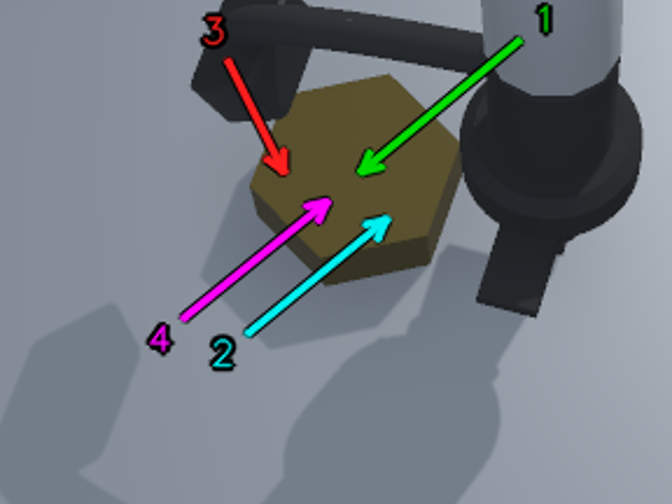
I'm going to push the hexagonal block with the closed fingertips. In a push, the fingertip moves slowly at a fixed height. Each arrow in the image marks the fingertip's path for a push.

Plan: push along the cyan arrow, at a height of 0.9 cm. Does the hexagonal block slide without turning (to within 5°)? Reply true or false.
false
